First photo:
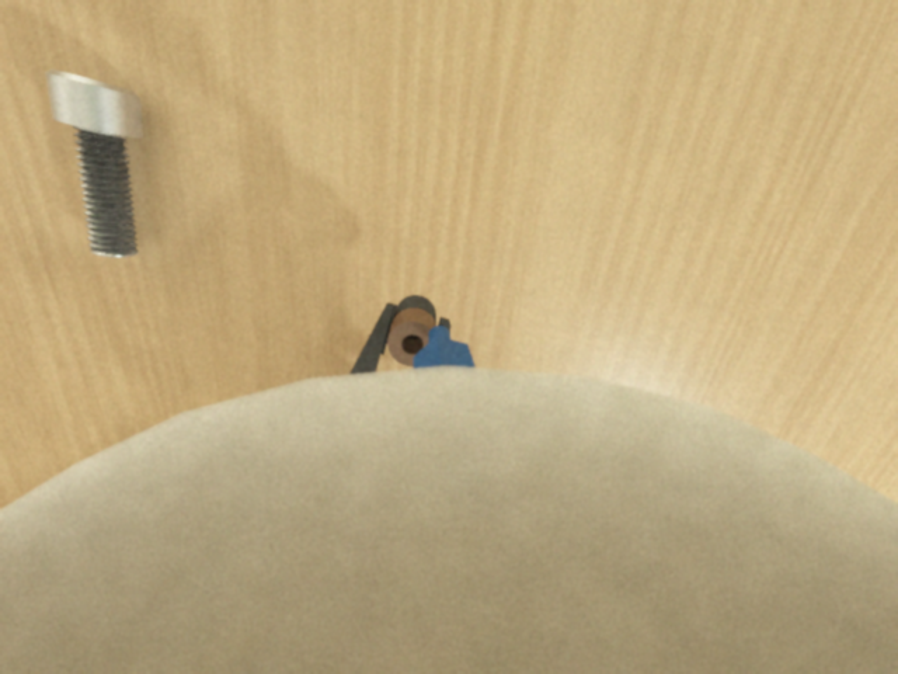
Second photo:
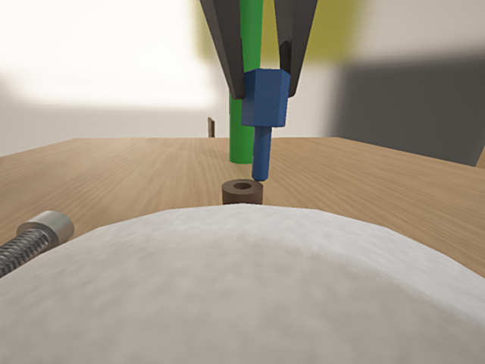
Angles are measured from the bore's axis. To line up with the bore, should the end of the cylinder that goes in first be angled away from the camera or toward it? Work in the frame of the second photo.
away

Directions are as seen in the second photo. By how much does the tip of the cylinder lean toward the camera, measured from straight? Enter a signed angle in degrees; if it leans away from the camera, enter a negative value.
2°

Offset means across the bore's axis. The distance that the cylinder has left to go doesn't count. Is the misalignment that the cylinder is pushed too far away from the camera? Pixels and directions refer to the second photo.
Yes

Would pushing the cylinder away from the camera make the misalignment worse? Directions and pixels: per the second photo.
Yes

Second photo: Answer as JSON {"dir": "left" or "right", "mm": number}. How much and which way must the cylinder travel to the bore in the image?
{"dir": "left", "mm": 9}

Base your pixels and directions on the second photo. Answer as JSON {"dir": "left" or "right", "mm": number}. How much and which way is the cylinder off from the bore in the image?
{"dir": "right", "mm": 9}

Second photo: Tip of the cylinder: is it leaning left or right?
Left.
